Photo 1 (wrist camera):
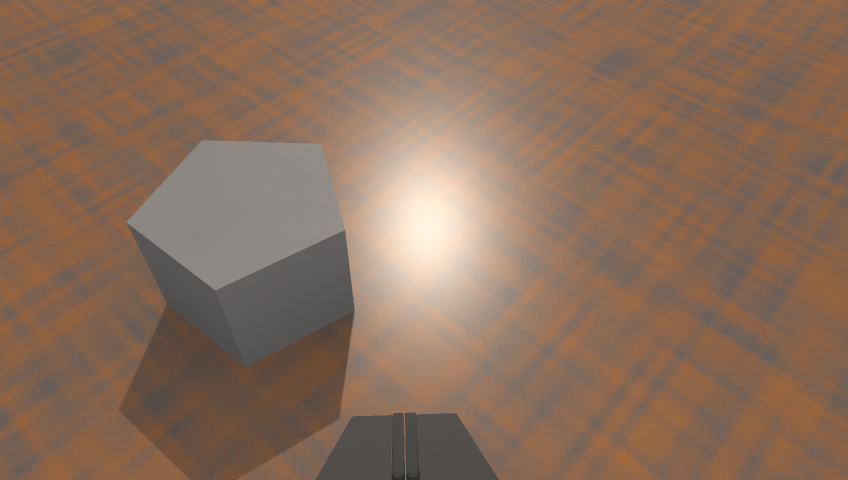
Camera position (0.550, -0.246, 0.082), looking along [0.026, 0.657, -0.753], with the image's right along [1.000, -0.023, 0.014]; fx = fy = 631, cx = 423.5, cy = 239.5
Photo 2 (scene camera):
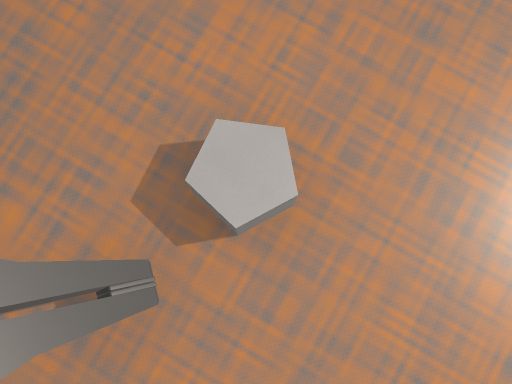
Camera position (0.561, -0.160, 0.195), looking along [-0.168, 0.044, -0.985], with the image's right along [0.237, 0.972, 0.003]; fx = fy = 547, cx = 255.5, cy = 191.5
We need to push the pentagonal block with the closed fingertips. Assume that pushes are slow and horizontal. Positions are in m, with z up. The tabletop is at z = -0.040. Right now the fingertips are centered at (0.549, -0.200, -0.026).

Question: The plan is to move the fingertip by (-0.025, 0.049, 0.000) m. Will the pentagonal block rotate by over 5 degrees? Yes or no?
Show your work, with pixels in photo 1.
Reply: The push goes from (405, 446) to (295, 239).
In photo 1, it goes mostly up.
The center of mass is at (255, 244).
The push's line passes right of the center of mass.
Pushing up, right of the center of mass, turns it counterclockwise.
Answer: Yes

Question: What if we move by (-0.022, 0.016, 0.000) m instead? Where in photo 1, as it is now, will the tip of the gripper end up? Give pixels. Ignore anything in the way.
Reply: (290, 369)
